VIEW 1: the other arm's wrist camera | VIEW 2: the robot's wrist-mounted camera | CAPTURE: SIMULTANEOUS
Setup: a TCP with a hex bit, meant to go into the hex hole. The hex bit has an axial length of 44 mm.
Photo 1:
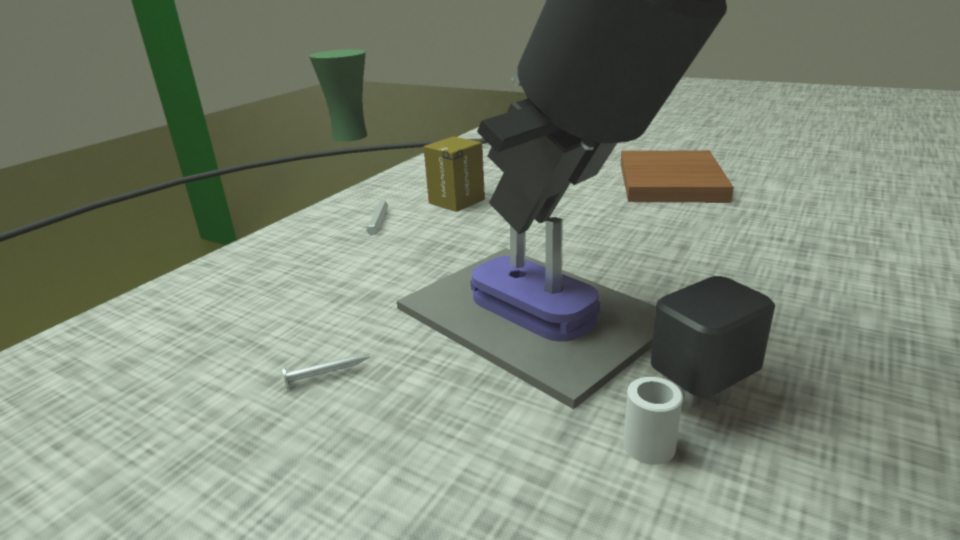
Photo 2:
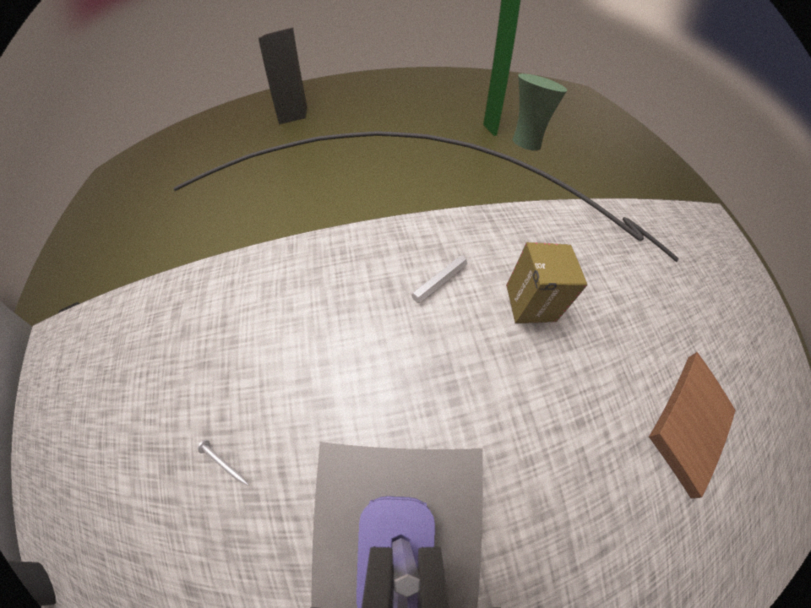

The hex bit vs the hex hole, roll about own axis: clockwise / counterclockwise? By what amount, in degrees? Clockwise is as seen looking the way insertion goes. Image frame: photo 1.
counterclockwise, 2°
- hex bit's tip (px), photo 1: (517, 265)
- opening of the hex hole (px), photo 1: (517, 273)
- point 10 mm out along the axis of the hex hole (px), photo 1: (517, 255)
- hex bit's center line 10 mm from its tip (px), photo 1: (517, 246)
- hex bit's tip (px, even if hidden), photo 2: (400, 546)
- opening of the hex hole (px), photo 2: (400, 543)
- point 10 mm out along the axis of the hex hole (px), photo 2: (400, 550)
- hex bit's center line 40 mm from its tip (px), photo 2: (406, 580)
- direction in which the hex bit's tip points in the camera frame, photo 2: [-0.05, 0.51, 0.86]
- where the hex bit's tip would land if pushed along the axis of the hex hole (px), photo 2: (401, 543)
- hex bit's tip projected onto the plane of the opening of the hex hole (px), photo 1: (517, 273)
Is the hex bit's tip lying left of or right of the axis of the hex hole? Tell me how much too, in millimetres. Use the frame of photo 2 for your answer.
right, 0.2 mm
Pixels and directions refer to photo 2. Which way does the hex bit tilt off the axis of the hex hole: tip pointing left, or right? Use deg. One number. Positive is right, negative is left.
-3
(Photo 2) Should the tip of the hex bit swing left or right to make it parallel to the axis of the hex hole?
right
